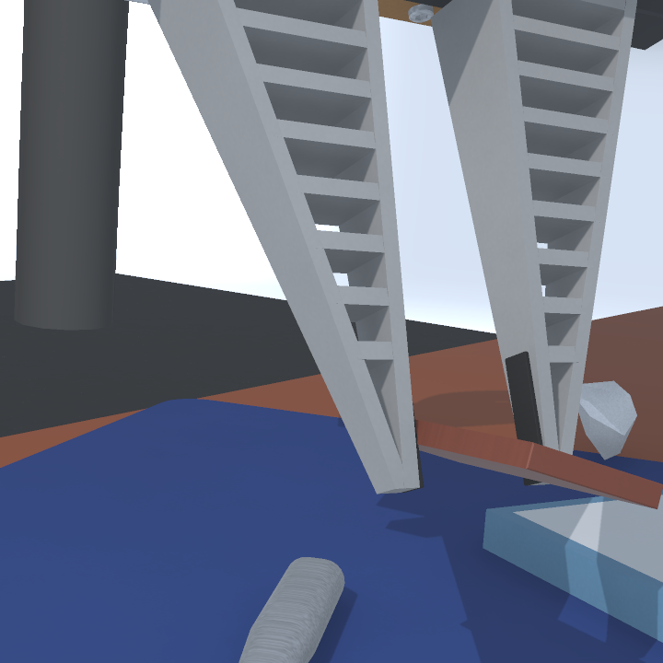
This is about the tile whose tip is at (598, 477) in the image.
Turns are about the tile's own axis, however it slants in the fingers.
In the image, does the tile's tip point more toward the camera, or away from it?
toward
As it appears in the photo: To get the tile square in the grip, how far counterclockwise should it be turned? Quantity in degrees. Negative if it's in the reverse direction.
15
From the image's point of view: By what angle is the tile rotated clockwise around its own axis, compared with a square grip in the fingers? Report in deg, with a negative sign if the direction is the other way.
15
